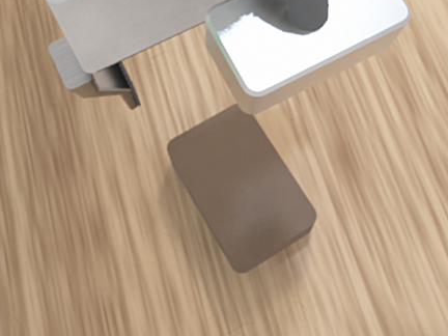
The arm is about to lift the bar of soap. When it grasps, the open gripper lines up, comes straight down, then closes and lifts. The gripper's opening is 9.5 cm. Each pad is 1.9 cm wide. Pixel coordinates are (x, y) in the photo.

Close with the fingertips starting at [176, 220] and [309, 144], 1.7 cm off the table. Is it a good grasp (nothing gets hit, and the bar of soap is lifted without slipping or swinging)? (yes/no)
yes
